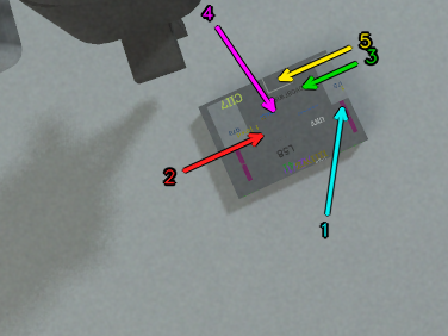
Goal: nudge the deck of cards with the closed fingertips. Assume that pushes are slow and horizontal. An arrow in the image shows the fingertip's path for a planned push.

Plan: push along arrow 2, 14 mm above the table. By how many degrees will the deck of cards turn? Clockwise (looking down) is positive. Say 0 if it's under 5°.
0
